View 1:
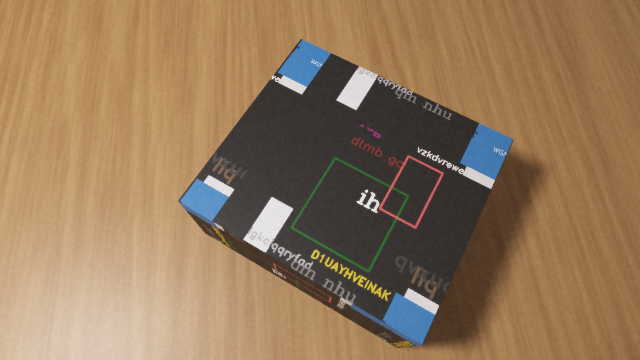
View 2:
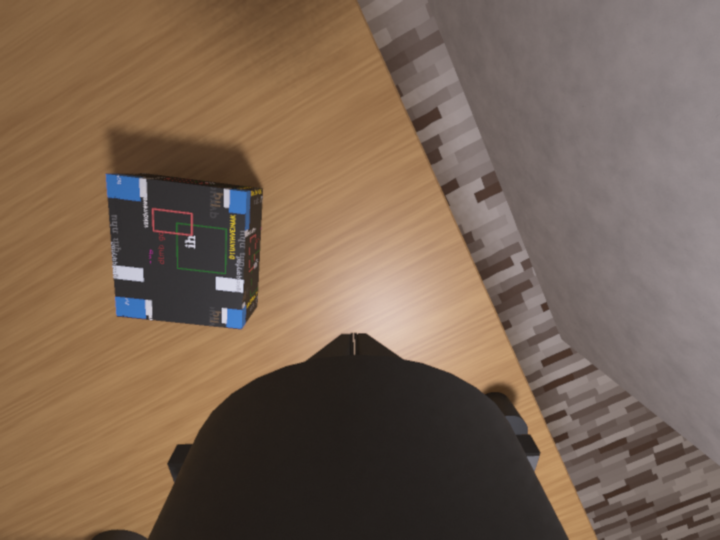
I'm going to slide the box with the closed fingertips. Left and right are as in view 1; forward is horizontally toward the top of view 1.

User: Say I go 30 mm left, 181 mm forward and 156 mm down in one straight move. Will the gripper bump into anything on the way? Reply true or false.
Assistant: false
